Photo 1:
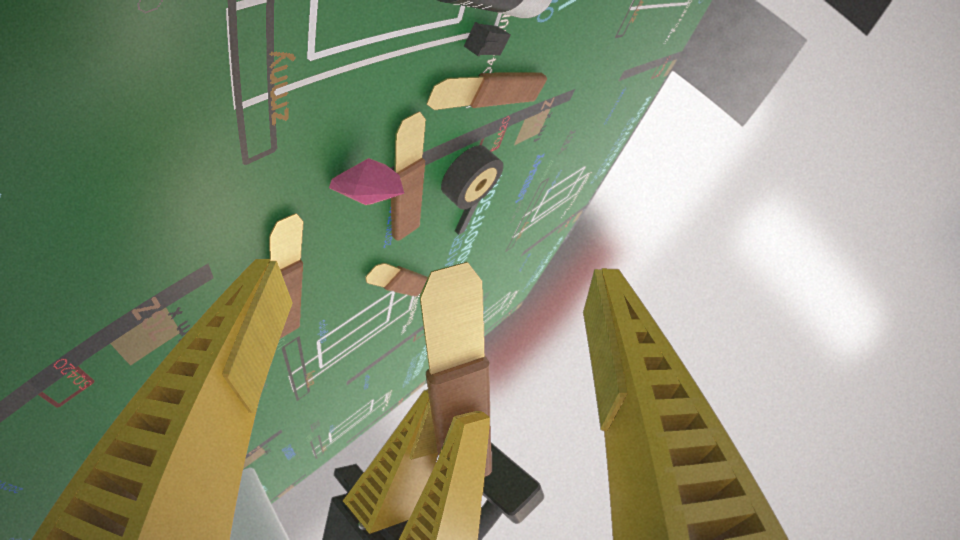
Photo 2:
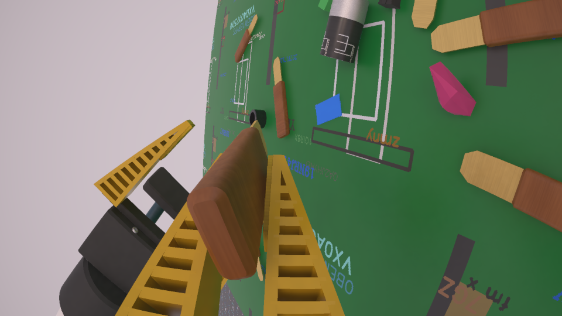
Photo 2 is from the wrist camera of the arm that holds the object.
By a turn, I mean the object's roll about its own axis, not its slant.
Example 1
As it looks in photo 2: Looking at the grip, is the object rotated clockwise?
No
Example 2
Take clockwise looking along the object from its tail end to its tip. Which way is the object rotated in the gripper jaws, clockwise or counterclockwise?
Counterclockwise
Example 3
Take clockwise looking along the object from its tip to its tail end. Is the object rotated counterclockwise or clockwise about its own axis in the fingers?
Clockwise
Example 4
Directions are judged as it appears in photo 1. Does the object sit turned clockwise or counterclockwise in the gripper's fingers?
Clockwise
